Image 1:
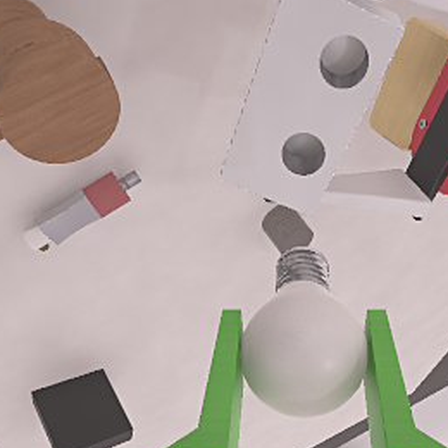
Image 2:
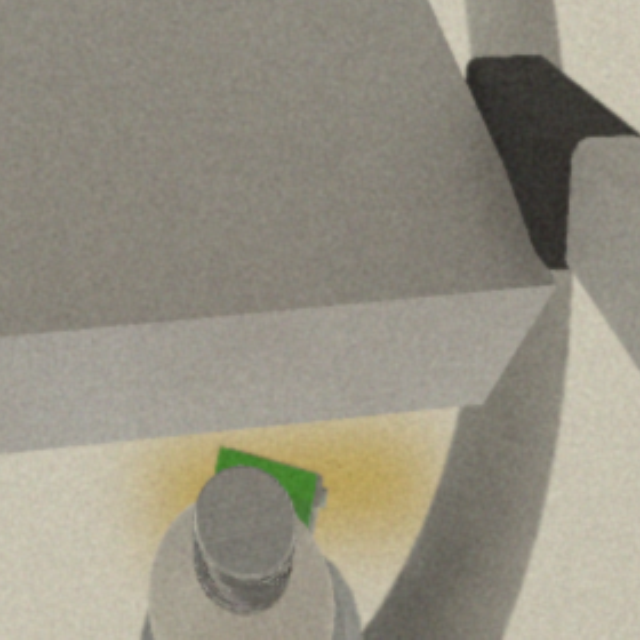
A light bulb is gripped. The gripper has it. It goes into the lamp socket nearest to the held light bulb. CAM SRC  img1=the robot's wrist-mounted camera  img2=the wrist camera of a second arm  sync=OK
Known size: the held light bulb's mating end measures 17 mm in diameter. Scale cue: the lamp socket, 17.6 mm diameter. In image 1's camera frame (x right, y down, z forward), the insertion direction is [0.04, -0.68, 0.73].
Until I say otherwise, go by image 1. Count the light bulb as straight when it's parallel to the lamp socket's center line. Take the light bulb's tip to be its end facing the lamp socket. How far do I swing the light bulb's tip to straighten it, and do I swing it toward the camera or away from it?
4°, away from the camera
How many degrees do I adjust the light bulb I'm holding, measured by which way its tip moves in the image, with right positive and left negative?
2°
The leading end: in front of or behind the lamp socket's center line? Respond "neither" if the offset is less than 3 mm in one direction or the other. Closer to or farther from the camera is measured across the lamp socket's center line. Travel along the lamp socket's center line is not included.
behind
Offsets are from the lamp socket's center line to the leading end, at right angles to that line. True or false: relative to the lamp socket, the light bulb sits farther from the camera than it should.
True
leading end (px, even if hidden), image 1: (302, 266)
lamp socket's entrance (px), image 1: (303, 154)
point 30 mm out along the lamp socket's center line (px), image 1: (301, 189)
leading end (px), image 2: (244, 518)
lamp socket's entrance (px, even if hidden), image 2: (229, 293)
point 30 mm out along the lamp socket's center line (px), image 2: (213, 401)
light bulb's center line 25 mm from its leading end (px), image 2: (241, 573)
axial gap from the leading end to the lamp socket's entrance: 66.9 mm
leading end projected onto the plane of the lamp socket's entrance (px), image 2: (294, 323)
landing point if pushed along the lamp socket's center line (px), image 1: (306, 172)
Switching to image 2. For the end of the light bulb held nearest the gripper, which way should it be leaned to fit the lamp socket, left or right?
left
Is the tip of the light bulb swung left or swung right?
It's swung left.
